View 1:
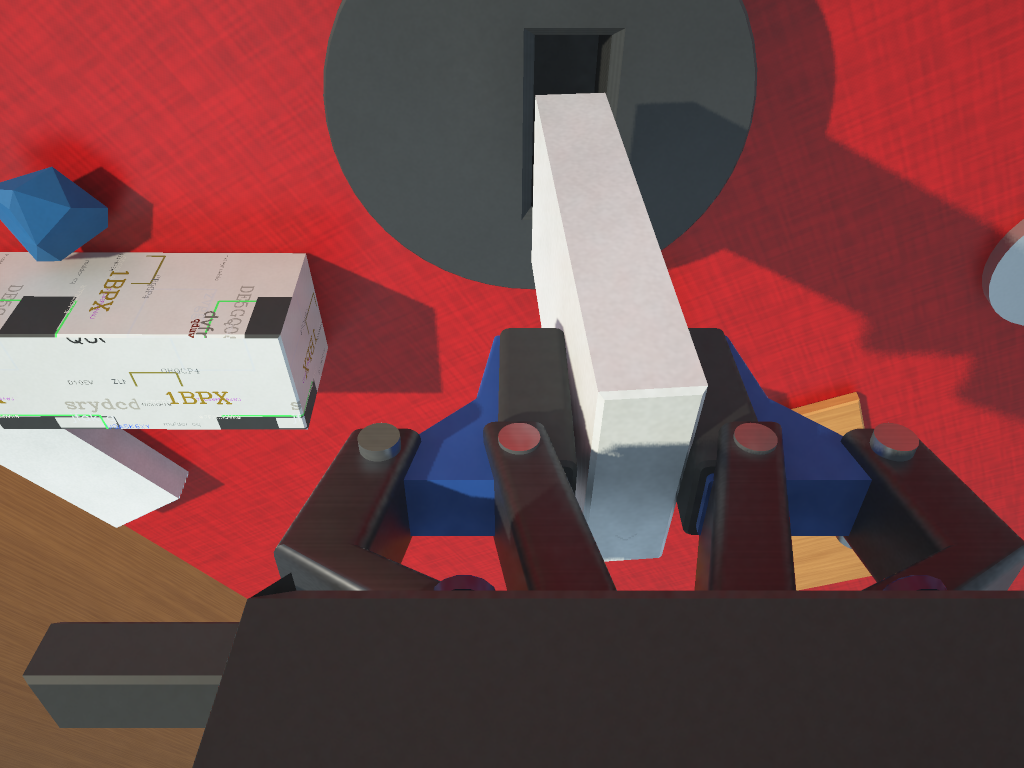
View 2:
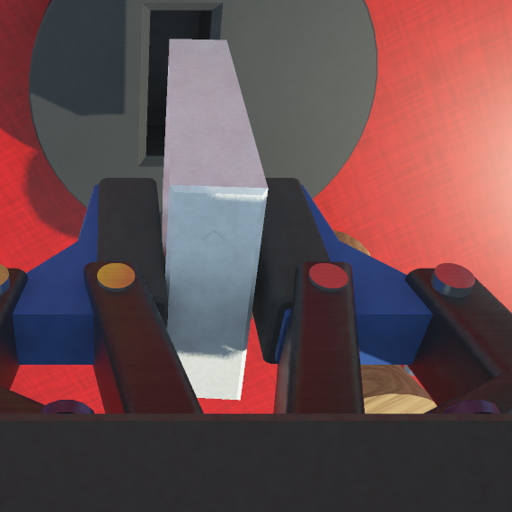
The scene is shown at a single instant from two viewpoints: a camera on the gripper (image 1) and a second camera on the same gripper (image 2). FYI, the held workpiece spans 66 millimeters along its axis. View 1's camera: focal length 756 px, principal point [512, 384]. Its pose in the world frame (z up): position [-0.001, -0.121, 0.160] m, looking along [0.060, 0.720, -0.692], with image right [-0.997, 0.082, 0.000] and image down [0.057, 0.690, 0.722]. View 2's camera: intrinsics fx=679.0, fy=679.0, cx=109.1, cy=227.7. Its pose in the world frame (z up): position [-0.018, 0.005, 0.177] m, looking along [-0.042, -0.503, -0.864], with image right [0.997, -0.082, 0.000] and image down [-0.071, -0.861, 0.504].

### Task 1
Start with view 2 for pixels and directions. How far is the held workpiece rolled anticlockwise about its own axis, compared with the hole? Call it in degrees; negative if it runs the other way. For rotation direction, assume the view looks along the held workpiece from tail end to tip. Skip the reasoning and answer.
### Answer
0
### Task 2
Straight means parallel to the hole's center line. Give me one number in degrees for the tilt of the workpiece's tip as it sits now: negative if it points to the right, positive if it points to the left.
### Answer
-4°
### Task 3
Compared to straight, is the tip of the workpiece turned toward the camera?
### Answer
No
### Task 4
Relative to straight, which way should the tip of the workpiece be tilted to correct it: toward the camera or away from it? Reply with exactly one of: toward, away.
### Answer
toward
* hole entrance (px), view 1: [568, 133]
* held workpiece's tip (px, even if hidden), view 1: [564, 182]
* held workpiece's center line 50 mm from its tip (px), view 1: [611, 388]
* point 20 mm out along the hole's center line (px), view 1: [574, 189]
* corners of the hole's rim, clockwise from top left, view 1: [535, 39], [613, 39], [596, 211], [531, 211]
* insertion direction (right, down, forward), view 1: [0.00, -0.72, 0.69]
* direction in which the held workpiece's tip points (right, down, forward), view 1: [-0.08, -0.72, 0.69]
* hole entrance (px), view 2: [177, 89]
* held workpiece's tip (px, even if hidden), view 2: [192, 117]
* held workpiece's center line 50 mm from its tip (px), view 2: [202, 239]
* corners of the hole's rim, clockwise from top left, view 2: [150, 12], [213, 12], [202, 159], [146, 159]
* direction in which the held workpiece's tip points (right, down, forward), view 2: [0.08, -0.50, 0.86]
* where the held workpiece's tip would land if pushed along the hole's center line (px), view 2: [184, 89]
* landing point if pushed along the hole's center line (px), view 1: [560, 133]
